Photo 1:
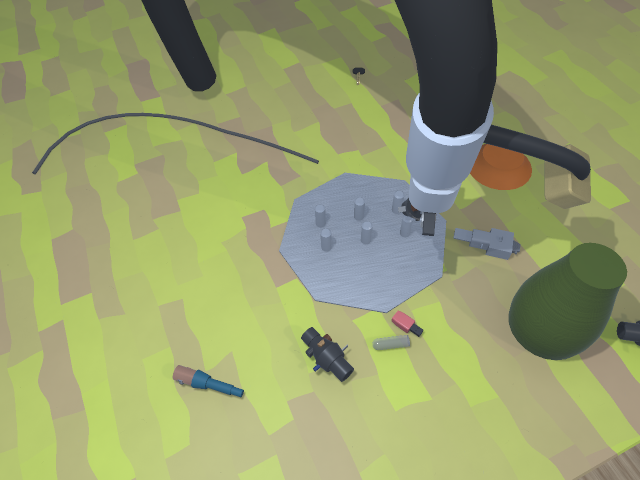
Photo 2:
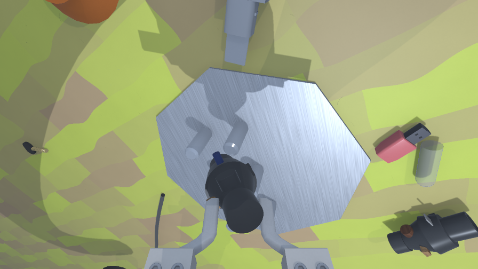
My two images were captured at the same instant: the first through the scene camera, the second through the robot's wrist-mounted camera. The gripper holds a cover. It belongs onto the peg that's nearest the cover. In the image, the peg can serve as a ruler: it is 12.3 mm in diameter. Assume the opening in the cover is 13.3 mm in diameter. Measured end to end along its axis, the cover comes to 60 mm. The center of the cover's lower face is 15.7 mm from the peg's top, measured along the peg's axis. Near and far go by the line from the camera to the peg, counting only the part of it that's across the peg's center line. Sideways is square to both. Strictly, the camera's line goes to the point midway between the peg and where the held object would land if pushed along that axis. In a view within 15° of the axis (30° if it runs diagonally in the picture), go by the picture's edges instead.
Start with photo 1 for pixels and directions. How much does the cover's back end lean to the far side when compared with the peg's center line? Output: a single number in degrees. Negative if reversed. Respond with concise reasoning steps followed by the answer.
Leading end at (408, 208)
10 mm back along its center line: (412, 207)
If it were straight, that would be at (409, 202)
The difference has a component of 3.2 px to the near side
At about 0.72 px/mm, that's 3.2 / 0.72 = 4.4 mm
Its back end leans asin(4.4 / 10) = 26° that way, so its leading end points to the far side
Answer: -26
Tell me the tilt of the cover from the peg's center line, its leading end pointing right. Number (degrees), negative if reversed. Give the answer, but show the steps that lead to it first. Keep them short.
Leading end at (408, 208)
10 mm back along its center line: (412, 207)
If it were straight, that would be at (409, 202)
The difference has a component of 3.6 px right
At about 0.93 px/mm, that's 3.6 / 0.93 = 3.9 mm
Its back end leans asin(3.9 / 10) = 23° that way, so its leading end points left
Answer: -23
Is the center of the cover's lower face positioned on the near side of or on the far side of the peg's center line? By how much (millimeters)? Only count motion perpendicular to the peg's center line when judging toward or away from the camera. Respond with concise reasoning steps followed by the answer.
Photo 1: leading end at (408, 208), peg at (408, 217)
Photo 2: leading end at (222, 166), peg at (230, 150)
Let g be the gap along the axis, d the offset away from photo 1's camera, and s the offset to the right in photo 1
s ≈ -1.6 mm
In photo 1 it looks 9.8 mm out along the axis: 0.6 g + 0.8 d = 9.8
In photo 2 it looks 0.0 mm across the axis (right is positive): -0.96 d - 0.27 s = 0.0
Solving: g = 15.7 mm, d = 0.5 mm
Answer: Far side, 0.5 mm
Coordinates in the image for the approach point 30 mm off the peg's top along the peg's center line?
(411, 200)
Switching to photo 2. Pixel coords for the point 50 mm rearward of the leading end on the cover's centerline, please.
(240, 205)
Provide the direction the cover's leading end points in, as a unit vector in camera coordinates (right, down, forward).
[-0.24, -0.25, 0.94]
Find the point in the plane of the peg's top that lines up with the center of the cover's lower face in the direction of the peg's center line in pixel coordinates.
(229, 152)
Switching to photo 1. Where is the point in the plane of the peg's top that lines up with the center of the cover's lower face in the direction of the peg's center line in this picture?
(406, 216)
